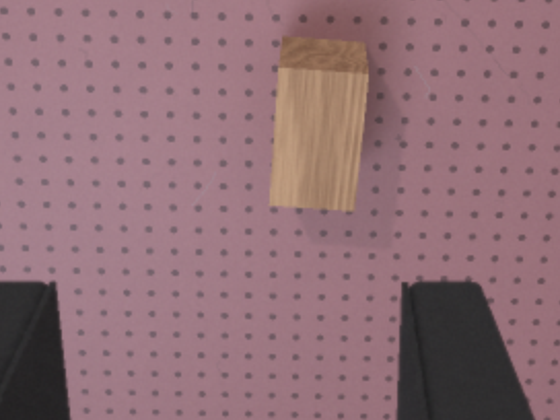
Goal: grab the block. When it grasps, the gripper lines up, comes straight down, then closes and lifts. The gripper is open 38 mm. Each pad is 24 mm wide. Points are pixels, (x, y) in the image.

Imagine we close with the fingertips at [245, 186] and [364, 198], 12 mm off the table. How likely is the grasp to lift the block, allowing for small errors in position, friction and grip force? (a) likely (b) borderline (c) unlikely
a
